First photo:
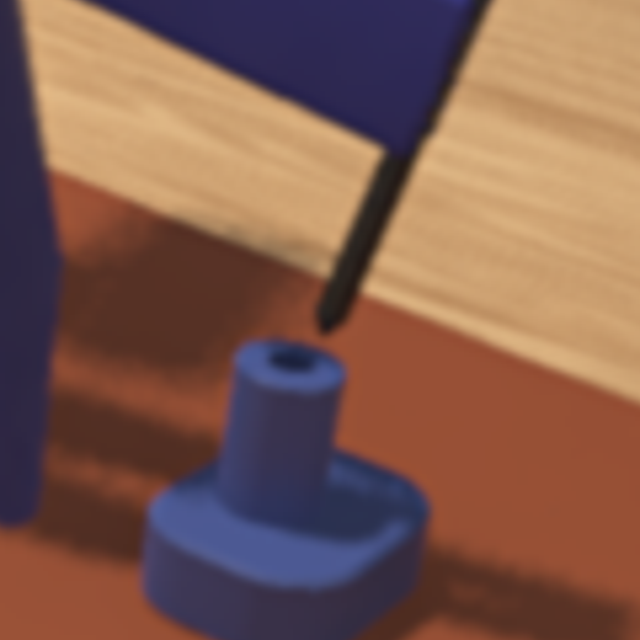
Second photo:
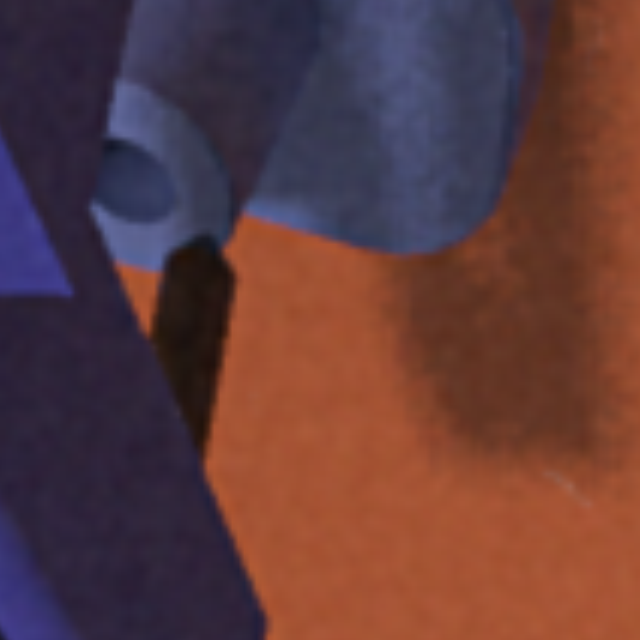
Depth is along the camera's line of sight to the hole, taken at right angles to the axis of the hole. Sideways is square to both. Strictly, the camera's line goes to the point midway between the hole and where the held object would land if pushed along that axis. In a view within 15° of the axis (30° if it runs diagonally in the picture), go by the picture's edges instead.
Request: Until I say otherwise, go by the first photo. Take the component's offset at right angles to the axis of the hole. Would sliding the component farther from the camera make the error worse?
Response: Yes
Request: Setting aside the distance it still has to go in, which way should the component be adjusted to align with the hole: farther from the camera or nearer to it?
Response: Nearer
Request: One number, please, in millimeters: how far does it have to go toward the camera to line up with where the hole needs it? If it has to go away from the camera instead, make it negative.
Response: +5 mm
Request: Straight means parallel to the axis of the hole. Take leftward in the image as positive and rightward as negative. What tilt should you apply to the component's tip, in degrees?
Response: -13°
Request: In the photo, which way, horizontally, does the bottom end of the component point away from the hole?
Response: Left
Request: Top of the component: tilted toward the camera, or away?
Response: Away
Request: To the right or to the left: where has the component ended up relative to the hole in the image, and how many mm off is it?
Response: To the right, 3 mm
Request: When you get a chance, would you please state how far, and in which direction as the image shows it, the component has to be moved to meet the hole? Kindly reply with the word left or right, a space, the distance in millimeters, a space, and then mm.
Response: left 3 mm
